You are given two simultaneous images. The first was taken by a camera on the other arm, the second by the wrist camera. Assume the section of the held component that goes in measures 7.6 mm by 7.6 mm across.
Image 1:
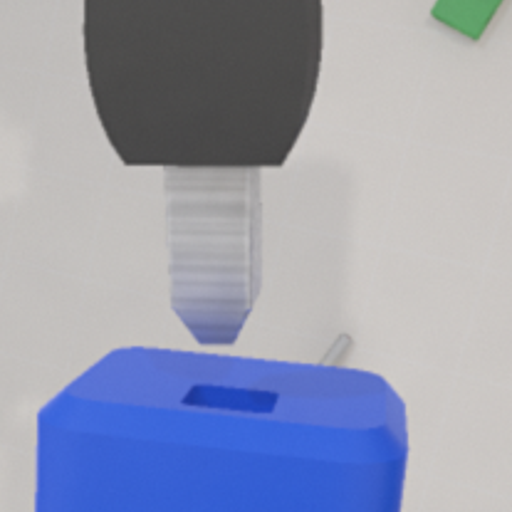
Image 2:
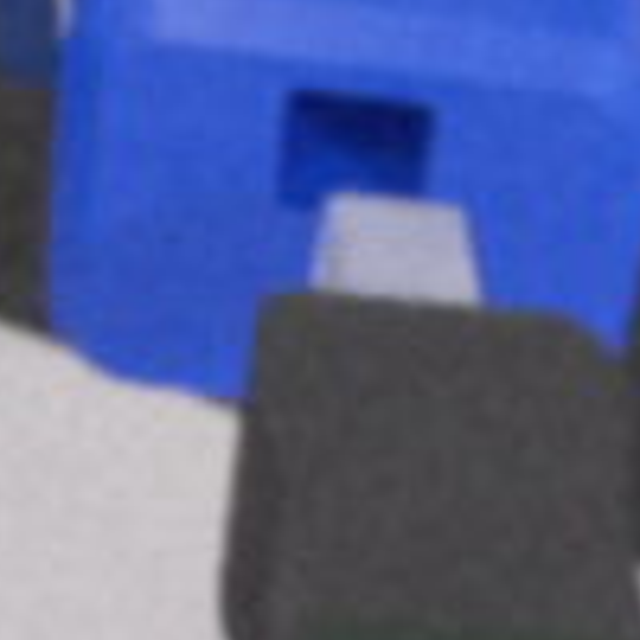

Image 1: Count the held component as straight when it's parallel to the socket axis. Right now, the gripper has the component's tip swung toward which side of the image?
Right
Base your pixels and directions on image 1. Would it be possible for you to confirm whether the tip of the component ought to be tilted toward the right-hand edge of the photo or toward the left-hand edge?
It ought to be tilted toward the left-hand edge.
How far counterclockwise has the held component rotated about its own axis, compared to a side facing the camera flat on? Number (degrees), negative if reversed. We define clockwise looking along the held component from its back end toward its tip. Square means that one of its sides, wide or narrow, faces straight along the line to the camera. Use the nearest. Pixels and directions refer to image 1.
-10
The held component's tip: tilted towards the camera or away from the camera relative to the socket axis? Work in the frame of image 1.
away
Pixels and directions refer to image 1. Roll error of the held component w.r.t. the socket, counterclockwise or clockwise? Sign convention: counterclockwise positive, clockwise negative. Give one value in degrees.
-1
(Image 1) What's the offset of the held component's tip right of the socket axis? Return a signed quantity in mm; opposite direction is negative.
-1.7
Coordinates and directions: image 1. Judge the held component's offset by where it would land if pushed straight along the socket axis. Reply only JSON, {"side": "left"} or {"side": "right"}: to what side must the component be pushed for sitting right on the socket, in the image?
{"side": "right"}
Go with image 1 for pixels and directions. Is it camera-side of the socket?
No.
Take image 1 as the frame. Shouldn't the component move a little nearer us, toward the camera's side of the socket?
Yes
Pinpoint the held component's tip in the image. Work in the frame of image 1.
[218, 338]
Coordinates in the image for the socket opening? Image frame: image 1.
[231, 398]
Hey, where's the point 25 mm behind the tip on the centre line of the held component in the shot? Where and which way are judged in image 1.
[210, 62]
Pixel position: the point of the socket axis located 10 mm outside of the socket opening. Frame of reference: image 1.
[239, 294]
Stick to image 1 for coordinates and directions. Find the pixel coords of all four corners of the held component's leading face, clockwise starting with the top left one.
[204, 332], [238, 333], [233, 345], [198, 344]
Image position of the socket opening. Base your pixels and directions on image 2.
[354, 156]
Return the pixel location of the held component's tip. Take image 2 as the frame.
[380, 225]
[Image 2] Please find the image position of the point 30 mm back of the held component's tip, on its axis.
[423, 531]
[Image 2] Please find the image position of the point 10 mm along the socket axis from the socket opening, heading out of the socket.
[347, 264]
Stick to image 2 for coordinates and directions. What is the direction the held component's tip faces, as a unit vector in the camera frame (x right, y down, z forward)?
[-0.12, -0.56, 0.82]
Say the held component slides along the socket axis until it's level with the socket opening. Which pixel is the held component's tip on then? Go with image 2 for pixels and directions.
[383, 167]
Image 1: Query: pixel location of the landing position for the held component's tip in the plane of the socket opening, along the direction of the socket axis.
[214, 395]
